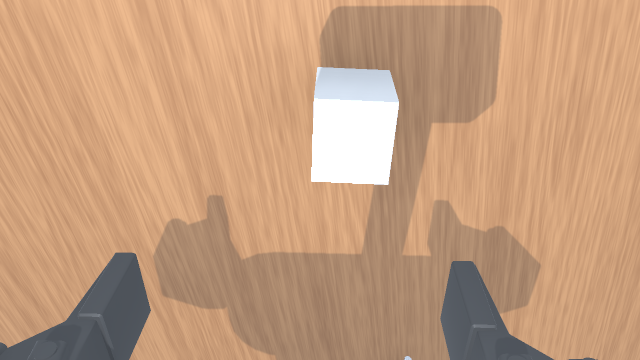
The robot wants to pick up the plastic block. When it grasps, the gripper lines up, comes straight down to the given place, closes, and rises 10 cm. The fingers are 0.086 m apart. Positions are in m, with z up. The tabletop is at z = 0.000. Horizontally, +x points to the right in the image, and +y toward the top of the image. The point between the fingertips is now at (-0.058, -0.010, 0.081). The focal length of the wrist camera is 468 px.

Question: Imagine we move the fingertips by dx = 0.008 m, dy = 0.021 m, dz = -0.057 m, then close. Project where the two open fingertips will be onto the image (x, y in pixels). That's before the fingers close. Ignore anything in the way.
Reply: (208, 130) and (444, 134)

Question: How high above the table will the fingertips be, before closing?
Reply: 0.025 m

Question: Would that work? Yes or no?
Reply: Yes
